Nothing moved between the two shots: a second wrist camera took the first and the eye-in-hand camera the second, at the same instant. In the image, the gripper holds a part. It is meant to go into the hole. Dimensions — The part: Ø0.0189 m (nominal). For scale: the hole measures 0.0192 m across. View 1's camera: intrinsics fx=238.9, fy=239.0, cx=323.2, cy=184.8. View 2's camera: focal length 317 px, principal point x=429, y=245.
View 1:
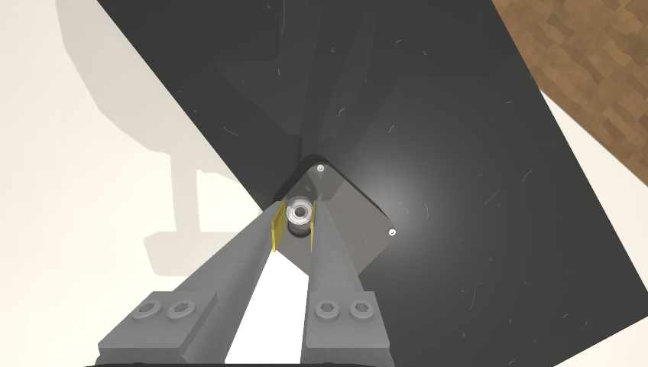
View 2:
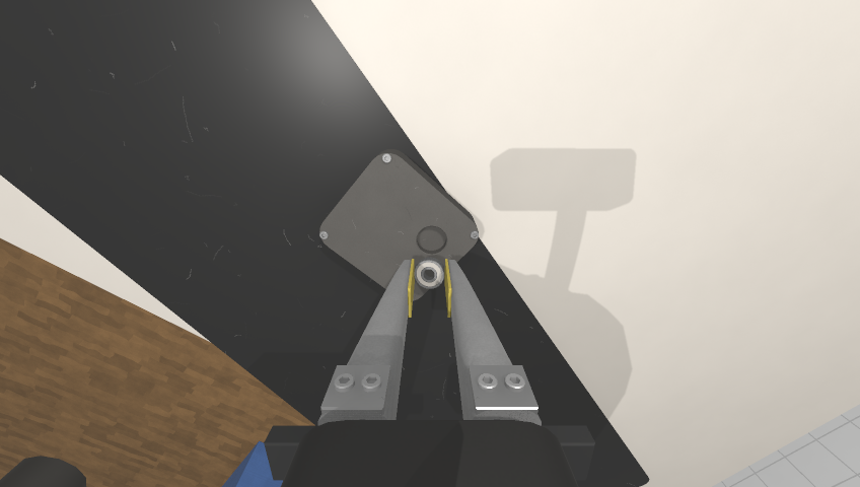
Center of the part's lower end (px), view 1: x=299, y=208
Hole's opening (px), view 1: x=300, y=225
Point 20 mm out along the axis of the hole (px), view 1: x=297, y=235
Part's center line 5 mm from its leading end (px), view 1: x=300, y=211
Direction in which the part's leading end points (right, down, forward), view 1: [-0.16, -0.32, 0.94]
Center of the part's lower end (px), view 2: x=430, y=271
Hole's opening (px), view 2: x=431, y=240
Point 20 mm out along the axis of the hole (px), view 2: x=432, y=253
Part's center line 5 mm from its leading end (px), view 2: x=429, y=274
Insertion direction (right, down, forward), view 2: [-0.01, -0.40, 0.92]
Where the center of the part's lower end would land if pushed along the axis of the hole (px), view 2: x=430, y=263
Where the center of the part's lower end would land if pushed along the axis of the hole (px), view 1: x=301, y=204

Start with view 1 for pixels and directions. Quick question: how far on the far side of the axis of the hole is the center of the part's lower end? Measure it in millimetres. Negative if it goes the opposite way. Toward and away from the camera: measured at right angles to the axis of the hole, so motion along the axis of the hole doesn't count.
-16

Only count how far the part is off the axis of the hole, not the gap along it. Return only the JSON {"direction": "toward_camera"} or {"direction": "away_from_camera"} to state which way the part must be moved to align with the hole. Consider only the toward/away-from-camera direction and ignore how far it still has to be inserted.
{"direction": "away_from_camera"}
